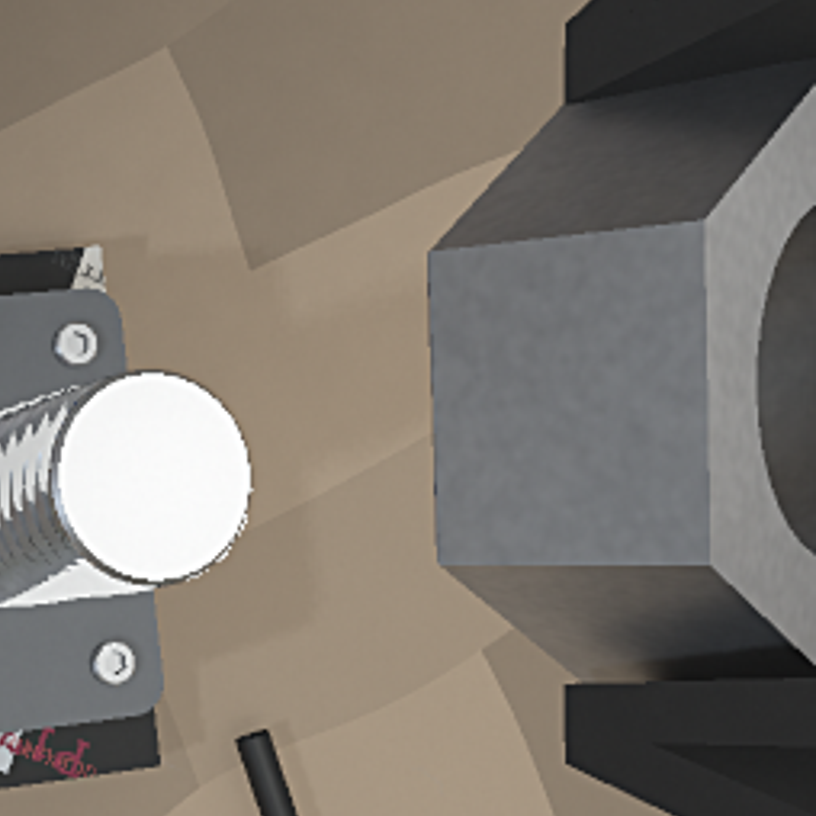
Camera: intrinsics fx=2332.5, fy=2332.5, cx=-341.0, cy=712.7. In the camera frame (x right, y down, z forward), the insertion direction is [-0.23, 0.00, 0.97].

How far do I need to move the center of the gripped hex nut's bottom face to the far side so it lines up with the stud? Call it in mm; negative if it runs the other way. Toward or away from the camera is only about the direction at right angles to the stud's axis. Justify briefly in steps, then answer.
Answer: Leading end at (570, 395), stud at (155, 476)
Gap along the axis ≈ 47.1 mm
Pushed straight on, it lands at (165, 483)
Its miss has a component of 8.9 px to the far side
Scale that way ≈ 13.08 px/mm
Offset = 8.9 / 13.08 = 0.7 mm
Answer: -0.7

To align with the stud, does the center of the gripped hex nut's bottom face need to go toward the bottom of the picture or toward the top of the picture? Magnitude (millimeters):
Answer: Up, 0.7 mm

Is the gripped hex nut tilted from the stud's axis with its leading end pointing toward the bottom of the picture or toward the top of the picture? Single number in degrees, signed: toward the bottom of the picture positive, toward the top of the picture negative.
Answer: -9

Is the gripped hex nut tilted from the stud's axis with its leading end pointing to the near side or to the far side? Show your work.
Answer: Leading end at (570, 395)
10 mm back along its center line: (766, 384)
If it were straight, that would be at (700, 367)
The difference has a component of 76.5 px to the far side
At about 18.37 px/mm, that's 76.5 / 18.37 = 4.2 mm
Its rear end leans asin(4.2 / 10) = 25° that way, so its leading end points to the near side
Answer: Near side
